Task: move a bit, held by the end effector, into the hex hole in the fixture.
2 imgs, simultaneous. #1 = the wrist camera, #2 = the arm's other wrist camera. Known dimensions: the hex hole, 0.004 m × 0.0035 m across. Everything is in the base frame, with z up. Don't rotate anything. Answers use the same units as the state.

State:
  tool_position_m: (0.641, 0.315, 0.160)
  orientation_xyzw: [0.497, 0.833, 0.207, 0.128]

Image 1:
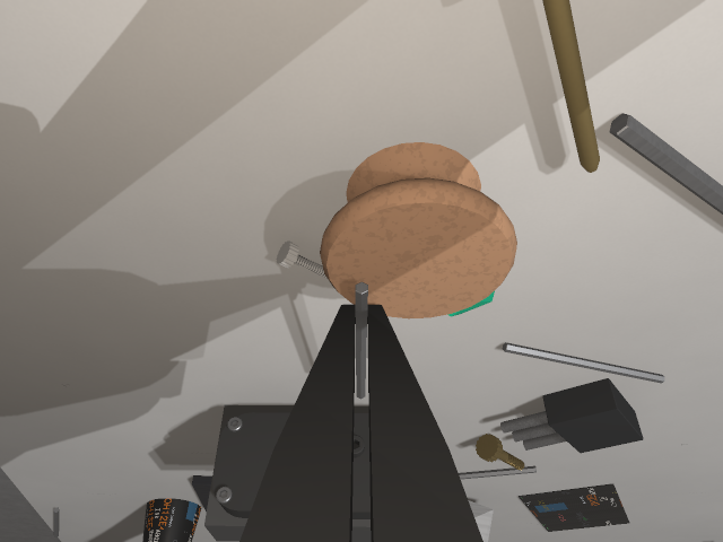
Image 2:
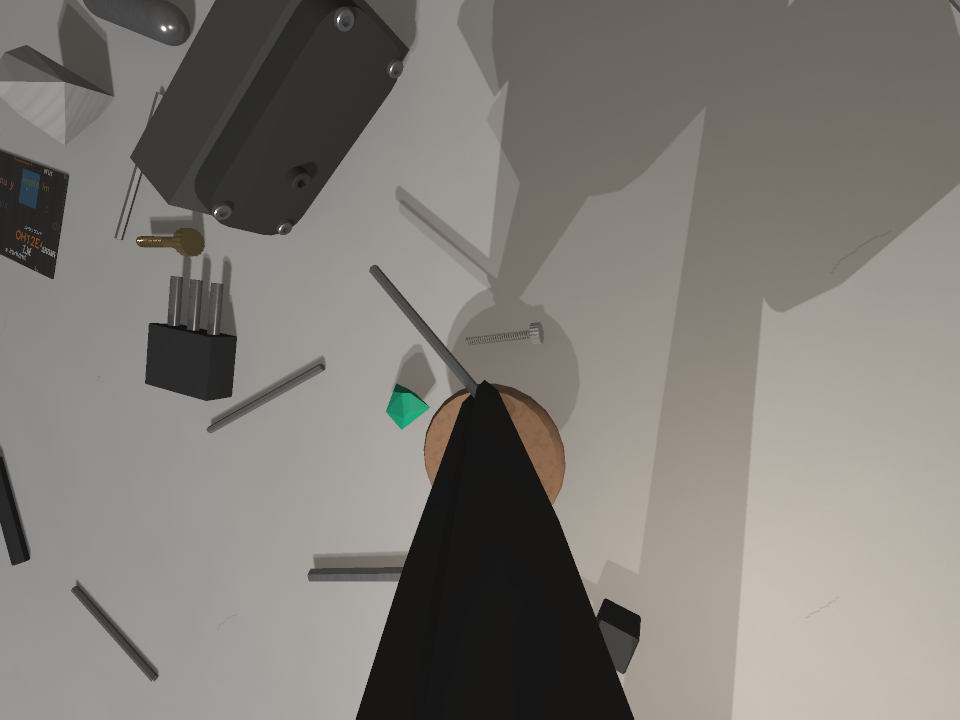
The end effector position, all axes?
(0.641, 0.315, 0.160)
